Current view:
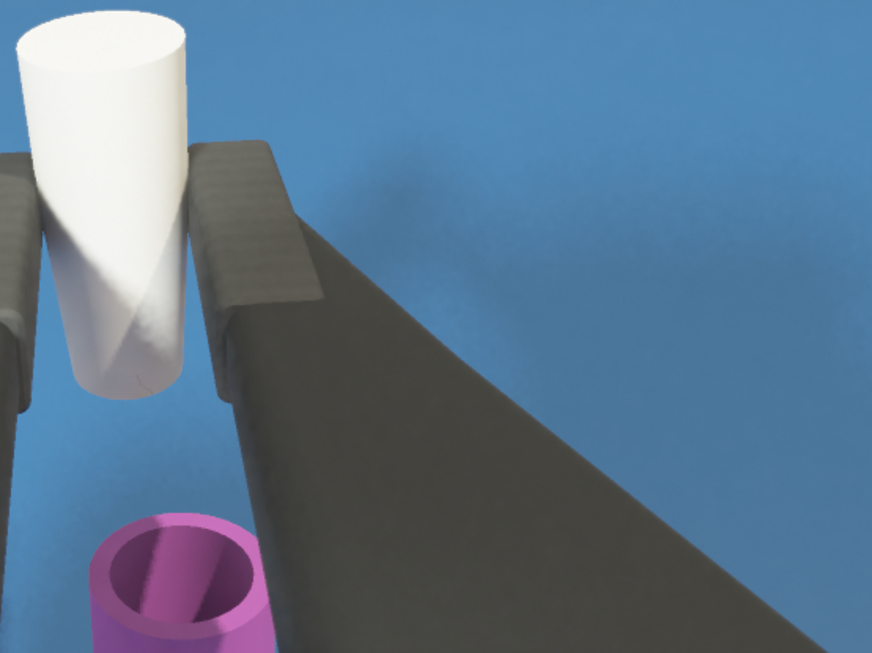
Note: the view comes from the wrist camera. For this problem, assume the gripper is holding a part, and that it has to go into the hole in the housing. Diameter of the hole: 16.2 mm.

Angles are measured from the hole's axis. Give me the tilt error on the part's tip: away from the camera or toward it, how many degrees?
Away from the camera, 5°
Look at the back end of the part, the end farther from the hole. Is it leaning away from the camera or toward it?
Toward it
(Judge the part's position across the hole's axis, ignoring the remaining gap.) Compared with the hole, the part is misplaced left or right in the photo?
Left
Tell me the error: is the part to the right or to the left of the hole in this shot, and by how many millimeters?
To the left, 5.3 millimeters
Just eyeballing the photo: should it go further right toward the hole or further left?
It should go further right.
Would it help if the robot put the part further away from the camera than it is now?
No
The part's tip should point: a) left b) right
a
